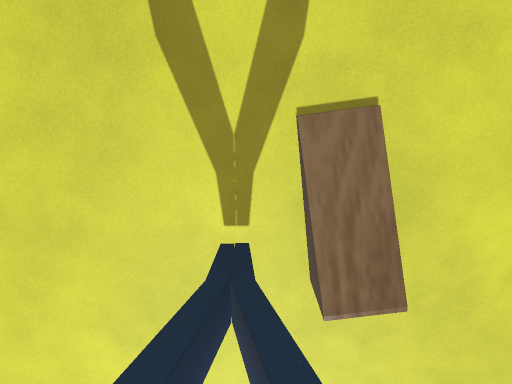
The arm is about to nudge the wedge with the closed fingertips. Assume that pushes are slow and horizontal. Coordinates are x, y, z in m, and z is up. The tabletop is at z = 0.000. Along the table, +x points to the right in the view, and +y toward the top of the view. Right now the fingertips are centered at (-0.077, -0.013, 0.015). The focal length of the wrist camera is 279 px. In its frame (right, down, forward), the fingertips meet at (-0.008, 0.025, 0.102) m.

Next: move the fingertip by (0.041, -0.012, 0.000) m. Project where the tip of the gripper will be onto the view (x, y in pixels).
(344, 287)

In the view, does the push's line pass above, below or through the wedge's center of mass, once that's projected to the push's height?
Below it

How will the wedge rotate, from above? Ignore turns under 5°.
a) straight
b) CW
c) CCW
c
